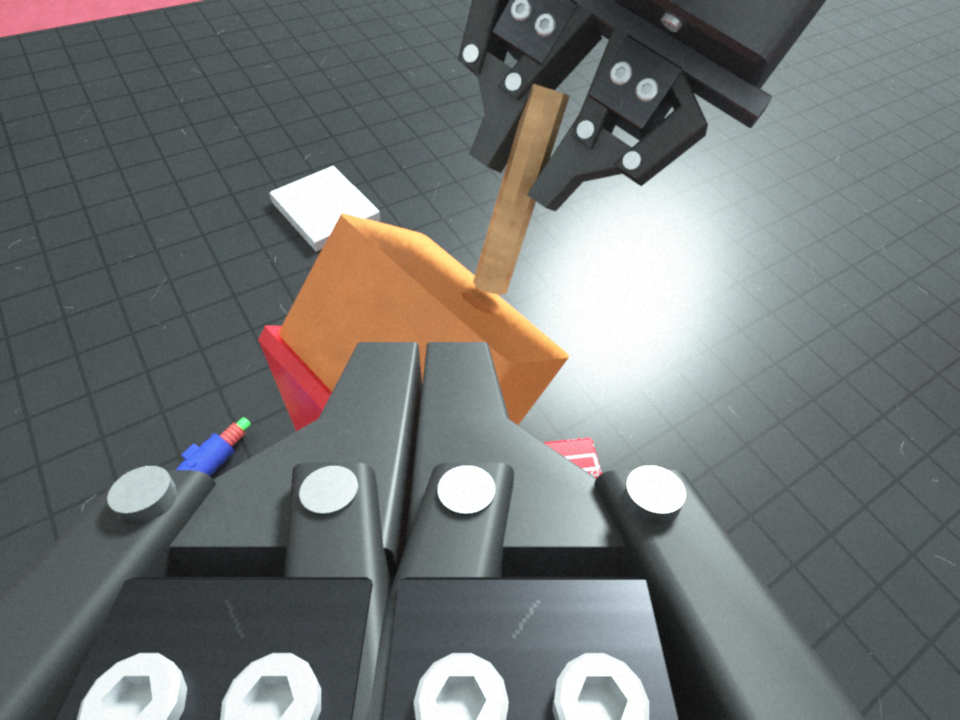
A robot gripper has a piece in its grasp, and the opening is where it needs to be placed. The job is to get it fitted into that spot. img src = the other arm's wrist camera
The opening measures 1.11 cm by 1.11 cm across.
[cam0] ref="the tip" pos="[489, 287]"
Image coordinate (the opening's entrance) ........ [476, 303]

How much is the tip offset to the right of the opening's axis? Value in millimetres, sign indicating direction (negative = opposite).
0.7
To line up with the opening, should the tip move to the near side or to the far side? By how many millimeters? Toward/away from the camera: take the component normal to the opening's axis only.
Near side, 12.6 mm
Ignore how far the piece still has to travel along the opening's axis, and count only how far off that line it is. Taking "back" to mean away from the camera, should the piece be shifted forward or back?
forward
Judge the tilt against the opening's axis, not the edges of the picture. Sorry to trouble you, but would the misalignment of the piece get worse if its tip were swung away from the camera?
Yes
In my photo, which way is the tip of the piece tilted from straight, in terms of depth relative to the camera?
Away from the camera
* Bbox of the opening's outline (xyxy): [461, 292, 492, 313]
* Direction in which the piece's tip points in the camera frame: [-0.27, 0.86, 0.43]
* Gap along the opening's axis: 3.4 mm
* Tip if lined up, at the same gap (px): [482, 293]
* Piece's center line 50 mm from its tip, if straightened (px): [580, 149]
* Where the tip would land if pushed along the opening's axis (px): [484, 295]
